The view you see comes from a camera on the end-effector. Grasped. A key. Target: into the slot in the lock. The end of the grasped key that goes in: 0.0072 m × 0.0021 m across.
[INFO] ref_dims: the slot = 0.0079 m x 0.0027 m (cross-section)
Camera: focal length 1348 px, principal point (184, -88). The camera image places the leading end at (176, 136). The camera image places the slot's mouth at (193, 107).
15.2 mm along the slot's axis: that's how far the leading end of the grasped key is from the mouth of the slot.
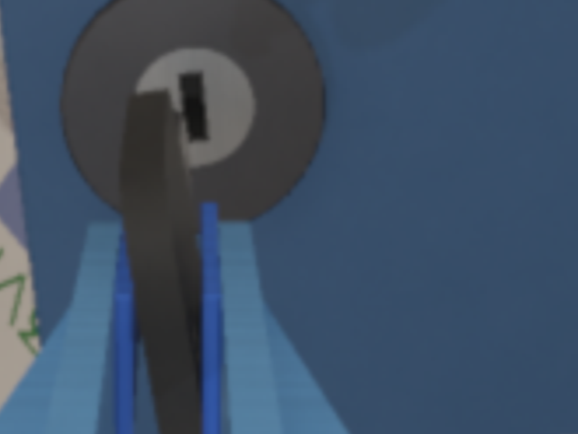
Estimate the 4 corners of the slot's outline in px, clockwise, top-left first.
(177, 73), (202, 70), (209, 140), (185, 143)
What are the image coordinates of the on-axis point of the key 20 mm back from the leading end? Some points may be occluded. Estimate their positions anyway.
(175, 217)
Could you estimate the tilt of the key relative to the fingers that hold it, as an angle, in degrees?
0
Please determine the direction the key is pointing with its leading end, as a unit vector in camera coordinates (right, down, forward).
[0.00, -0.18, 0.98]
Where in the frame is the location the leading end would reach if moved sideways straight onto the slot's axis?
(200, 146)
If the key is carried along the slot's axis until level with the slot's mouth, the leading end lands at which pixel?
(172, 97)
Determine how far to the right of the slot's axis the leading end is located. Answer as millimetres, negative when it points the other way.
-2
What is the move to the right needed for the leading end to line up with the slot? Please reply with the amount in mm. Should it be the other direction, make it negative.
2
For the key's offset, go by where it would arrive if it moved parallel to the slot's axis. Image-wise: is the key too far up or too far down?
Too far up
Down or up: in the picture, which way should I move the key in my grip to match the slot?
down
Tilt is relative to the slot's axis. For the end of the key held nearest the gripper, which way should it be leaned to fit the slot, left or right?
right
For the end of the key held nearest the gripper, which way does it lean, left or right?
left
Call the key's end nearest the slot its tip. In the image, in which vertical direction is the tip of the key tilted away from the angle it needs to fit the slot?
Up
